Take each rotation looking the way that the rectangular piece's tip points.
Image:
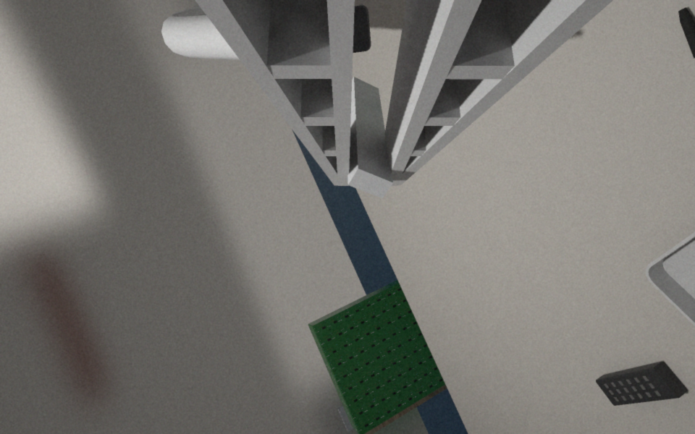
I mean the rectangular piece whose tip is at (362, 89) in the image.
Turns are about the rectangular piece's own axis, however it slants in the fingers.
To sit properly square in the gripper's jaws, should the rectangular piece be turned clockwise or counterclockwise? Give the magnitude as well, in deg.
26 degrees counterclockwise
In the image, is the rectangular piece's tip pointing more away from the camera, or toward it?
Away
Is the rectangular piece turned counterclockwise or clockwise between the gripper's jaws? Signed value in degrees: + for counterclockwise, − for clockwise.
-26
